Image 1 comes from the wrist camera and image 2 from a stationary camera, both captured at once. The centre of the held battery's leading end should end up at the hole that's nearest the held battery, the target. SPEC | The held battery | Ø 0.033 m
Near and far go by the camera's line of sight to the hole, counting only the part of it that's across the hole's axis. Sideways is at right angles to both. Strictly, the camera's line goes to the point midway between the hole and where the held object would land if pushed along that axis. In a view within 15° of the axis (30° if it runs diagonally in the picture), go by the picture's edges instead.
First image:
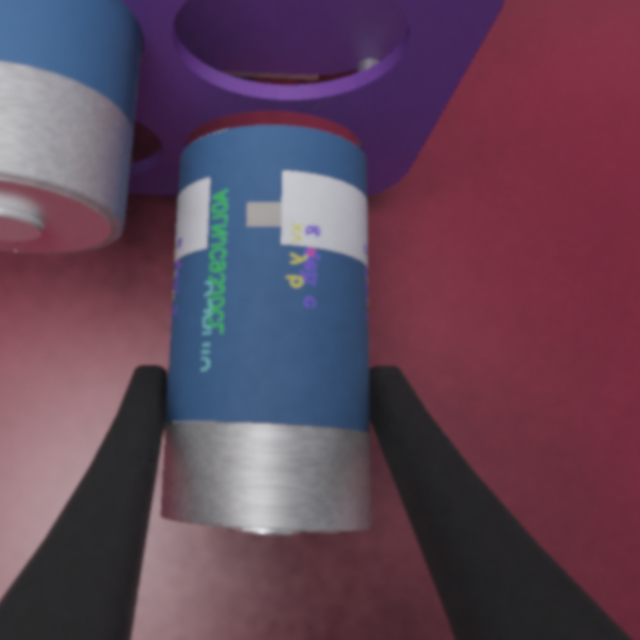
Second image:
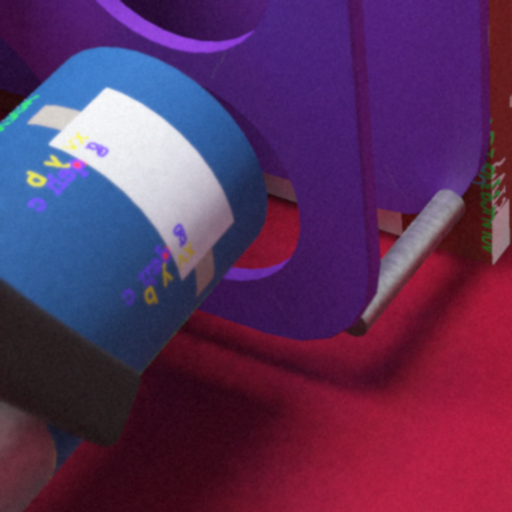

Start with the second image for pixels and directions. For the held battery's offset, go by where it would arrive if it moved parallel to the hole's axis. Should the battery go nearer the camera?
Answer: No

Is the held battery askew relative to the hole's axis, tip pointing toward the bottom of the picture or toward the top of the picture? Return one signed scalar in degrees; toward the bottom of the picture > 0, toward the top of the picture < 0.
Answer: -2

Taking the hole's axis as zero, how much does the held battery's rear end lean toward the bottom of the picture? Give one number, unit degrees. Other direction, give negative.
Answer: +2
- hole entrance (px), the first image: (272, 153)
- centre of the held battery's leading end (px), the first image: (272, 162)
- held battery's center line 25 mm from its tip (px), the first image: (269, 299)
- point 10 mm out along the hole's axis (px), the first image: (270, 202)
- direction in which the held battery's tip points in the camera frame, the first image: [0.05, -0.96, 0.27]
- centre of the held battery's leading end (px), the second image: (159, 155)
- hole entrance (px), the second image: (192, 179)
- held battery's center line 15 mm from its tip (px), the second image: (92, 224)
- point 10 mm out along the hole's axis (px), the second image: (149, 221)
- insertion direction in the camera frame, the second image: [0.46, -0.62, 0.64]
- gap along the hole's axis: 5.5 mm
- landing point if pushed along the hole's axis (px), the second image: (182, 132)
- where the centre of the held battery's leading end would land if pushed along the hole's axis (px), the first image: (273, 135)

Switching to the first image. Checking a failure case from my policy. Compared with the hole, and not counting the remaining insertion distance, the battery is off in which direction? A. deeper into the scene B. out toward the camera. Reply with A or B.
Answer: B
